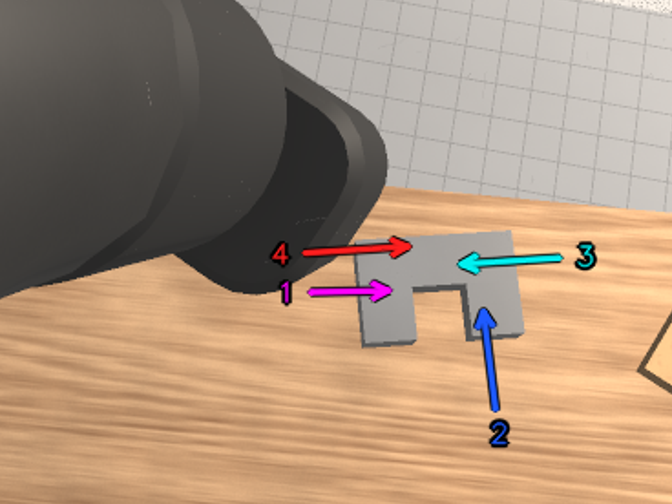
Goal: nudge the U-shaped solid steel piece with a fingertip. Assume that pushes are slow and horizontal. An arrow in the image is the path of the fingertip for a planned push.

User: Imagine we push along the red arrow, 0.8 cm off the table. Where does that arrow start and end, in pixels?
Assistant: From [305, 253] to [407, 246]

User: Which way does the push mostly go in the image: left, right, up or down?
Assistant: right

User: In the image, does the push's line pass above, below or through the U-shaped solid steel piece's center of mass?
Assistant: Above it

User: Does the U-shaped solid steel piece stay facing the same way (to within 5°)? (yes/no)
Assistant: no
